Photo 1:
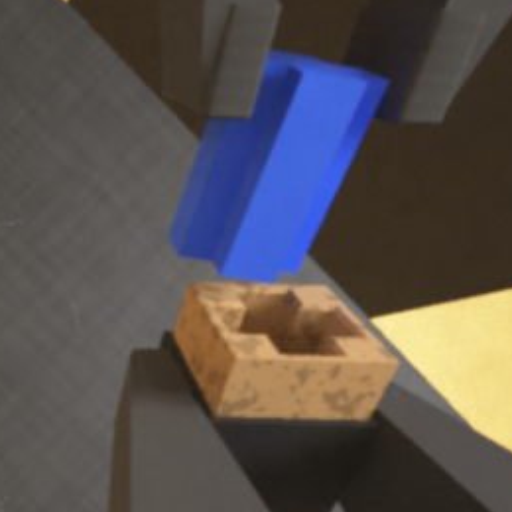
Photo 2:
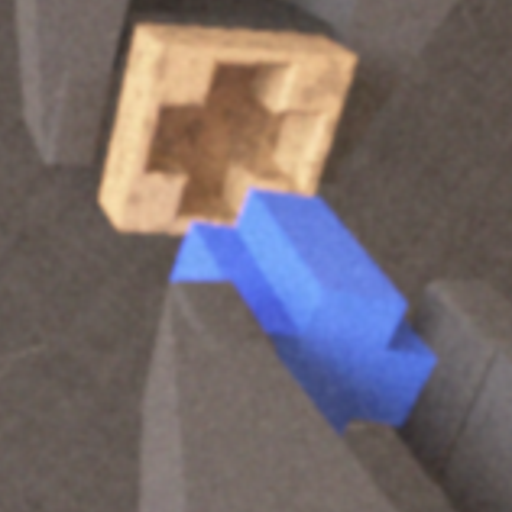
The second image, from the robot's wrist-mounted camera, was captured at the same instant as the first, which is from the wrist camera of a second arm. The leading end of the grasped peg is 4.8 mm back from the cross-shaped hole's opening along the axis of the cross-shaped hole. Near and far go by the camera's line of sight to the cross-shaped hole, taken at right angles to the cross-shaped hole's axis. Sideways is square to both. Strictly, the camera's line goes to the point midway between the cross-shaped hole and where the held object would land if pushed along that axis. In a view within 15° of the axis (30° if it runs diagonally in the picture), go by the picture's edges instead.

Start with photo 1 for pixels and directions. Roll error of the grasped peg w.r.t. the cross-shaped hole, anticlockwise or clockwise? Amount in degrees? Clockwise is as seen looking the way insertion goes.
4° clockwise

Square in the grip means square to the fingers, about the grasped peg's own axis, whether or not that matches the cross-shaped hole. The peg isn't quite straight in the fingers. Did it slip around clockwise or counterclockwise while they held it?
It slipped around clockwise, 7 degrees.

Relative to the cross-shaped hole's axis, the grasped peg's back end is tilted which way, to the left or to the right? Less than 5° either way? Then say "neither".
neither

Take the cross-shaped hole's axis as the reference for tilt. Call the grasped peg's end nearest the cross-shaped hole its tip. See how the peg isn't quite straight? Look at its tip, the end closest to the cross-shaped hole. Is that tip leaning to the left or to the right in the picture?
Left

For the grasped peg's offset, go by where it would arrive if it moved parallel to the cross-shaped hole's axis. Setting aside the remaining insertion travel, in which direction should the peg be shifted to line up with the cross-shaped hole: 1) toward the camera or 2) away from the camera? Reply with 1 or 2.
1

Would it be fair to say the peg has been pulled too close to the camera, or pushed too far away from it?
pushed

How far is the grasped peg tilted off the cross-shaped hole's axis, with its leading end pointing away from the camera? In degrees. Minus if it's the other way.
-3

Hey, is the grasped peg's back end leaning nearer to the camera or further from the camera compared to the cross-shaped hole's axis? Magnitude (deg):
3° further
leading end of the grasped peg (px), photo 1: (230, 254)
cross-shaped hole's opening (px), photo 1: (285, 318)
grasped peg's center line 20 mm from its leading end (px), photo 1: (275, 145)
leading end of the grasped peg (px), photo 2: (257, 264)
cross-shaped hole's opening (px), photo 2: (233, 146)
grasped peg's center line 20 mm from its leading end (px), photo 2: (296, 328)
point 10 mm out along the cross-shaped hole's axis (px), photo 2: (257, 170)
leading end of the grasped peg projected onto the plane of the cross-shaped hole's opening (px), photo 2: (245, 250)
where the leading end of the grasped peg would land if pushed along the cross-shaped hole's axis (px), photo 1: (222, 277)

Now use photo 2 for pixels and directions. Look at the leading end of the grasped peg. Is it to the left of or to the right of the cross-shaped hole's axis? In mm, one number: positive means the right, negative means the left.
5

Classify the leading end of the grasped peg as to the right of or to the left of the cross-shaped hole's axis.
right

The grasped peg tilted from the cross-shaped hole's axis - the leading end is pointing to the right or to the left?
right
